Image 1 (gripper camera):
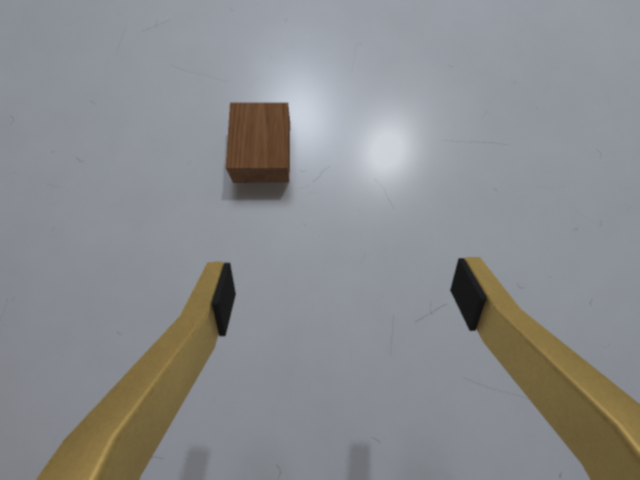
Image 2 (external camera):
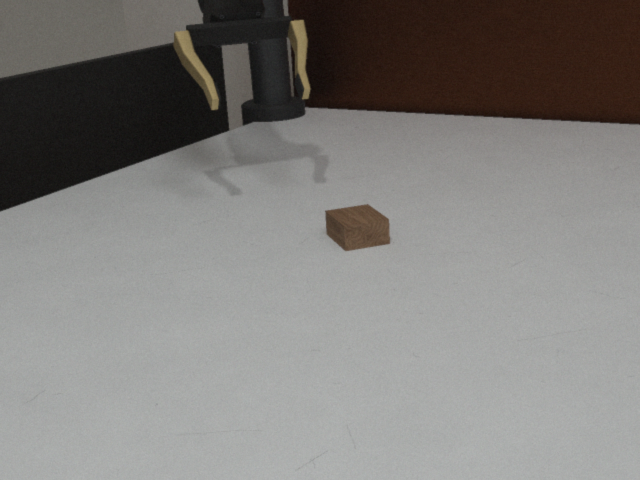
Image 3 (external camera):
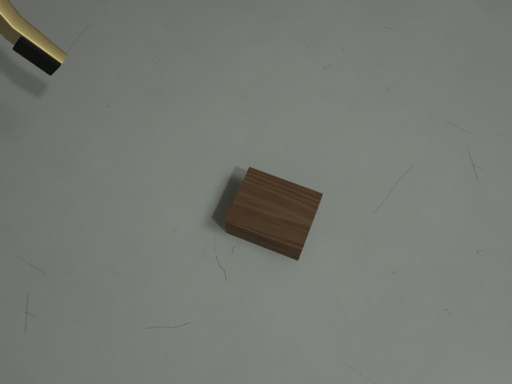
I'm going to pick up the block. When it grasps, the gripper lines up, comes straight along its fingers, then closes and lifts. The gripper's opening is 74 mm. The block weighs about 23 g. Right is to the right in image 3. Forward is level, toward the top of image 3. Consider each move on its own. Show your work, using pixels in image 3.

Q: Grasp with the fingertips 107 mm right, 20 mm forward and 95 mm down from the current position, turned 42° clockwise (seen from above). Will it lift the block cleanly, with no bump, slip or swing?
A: Open fingertips: [203, 211] and [308, 162]
Their height above the table: 11 mm
Way in: clear.
The fingers overlap it by 14 mm from their tips.
They meet a corner or a slope.
That's too steep for friction to hold.
Answer: No

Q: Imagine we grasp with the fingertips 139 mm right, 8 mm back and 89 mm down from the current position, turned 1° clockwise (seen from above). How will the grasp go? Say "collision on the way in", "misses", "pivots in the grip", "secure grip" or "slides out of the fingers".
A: Open fingertips: [288, 282] and [331, 173]
Their height above the table: 17 mm
Way in: clear.
The fingers overlap it by 15 mm from their tips.
Width at the pads: 38 mm
Once gripped, the pads press on it head-on.
Weight: about 23 g
Center of mass: [273, 213]
The pads can hold that.
Answer: secure grip

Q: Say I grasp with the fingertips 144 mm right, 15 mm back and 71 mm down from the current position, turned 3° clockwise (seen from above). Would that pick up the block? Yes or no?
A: Open fingertips: [298, 286] and [347, 171]
Their height above the table: 35 mm
Way in: clear.
Between the pads: nothing. They close 12 mm to the side of it.
Answer: No

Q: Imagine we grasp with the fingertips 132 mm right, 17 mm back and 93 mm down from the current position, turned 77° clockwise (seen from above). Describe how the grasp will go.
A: Open fingertips: [237, 233] and [361, 252]
Their height above the table: 13 mm
Way in: a finger hits the block at [235, 196].
Answer: A finger hits the block on the way in.

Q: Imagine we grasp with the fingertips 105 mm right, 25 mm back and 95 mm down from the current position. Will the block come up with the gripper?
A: Open fingertips: [229, 315] and [275, 201]
Their height above the table: 11 mm
Way in: a finger hits the block at [246, 174].
Answer: No.
